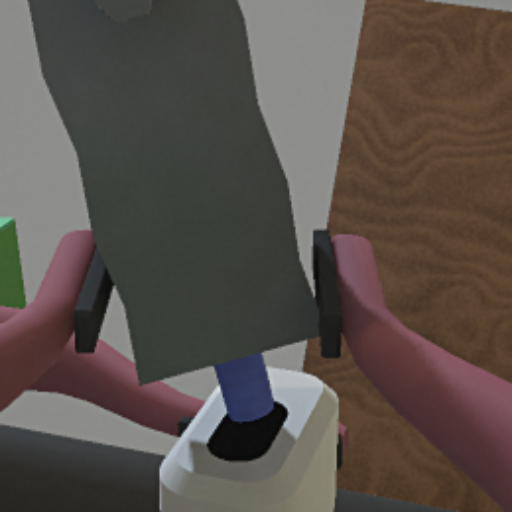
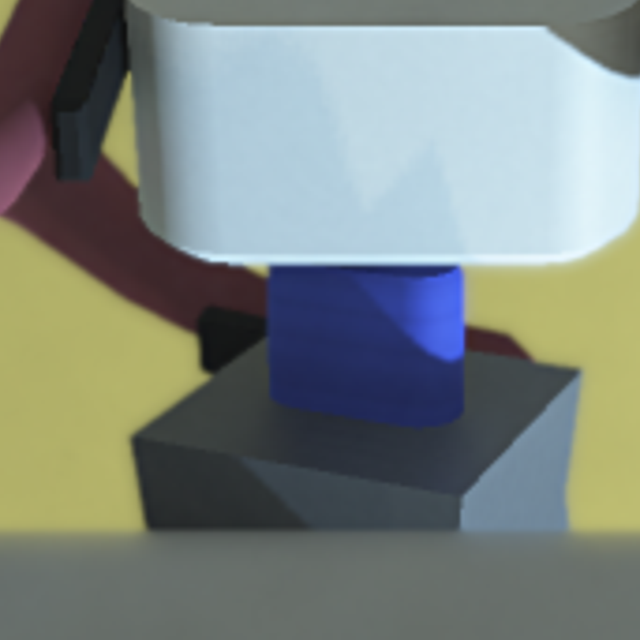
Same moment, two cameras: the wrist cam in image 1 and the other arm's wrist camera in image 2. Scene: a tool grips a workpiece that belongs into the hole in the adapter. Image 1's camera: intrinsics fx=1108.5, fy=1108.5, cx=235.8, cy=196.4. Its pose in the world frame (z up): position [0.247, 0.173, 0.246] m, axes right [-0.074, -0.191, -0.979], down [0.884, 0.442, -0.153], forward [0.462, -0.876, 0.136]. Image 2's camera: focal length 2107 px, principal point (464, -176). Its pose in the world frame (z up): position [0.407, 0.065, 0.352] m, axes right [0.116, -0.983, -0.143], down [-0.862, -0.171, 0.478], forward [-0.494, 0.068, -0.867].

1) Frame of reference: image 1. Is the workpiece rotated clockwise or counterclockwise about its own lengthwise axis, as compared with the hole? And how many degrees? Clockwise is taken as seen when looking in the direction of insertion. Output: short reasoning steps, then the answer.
Across its tip, its midline runs from (228, 403) to (271, 392)
Matched to the hole, that would run from (229, 400) to (270, 396)
So it's rolled about 23° counterclockwise
Answer: Counterclockwise, 23°
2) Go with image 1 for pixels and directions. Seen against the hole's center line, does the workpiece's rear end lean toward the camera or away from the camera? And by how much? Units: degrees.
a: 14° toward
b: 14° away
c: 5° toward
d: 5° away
d
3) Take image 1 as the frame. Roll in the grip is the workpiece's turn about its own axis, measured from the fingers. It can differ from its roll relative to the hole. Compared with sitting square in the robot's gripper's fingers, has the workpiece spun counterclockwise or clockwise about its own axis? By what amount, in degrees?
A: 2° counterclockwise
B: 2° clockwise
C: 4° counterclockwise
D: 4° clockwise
C
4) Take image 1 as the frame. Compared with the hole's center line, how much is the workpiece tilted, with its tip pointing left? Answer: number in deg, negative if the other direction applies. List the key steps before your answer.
Tip at (249, 398)
30 mm back along its center line: (175, 139)
If it were straight, that would be at (251, 135)
The difference has a component of 77.1 px left
At about 9.74 px/mm, that's 77.1 / 9.74 = 7.9 mm
Its rear end leans asin(7.9 / 30) = 15° that way, so its tip points right
Answer: -15
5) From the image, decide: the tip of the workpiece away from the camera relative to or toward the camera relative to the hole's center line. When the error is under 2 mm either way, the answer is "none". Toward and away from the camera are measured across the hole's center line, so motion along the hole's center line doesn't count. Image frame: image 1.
none
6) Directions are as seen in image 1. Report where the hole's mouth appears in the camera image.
(248, 428)
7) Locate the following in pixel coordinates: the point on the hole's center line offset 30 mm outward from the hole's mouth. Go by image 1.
(250, 170)
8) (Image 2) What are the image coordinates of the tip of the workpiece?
(364, 256)
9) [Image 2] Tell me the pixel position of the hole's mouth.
(354, 205)
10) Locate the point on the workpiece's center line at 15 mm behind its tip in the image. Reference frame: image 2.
(365, 500)
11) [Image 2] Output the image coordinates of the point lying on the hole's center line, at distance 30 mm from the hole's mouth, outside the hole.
(364, 604)
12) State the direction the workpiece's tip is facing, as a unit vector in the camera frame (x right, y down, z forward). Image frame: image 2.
[0.00, -0.99, -0.12]
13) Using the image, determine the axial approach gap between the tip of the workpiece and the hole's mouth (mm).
3.5 mm
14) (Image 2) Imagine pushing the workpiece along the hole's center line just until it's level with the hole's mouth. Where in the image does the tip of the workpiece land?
(363, 205)
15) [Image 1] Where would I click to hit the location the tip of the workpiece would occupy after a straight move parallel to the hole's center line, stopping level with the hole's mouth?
(249, 425)
